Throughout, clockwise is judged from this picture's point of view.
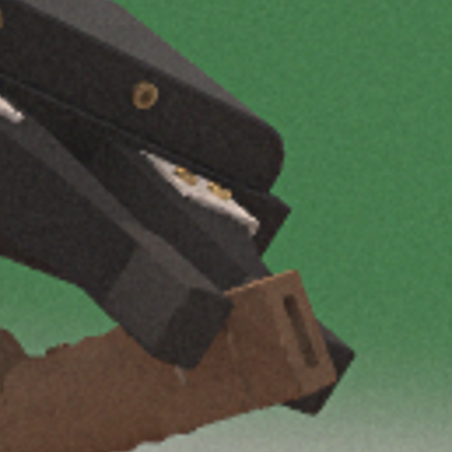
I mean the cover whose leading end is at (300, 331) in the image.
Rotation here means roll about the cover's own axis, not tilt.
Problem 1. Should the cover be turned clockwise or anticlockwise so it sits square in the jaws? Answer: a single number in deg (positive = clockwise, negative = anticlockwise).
31
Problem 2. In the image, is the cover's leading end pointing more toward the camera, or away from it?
toward
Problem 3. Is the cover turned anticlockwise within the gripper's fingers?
yes
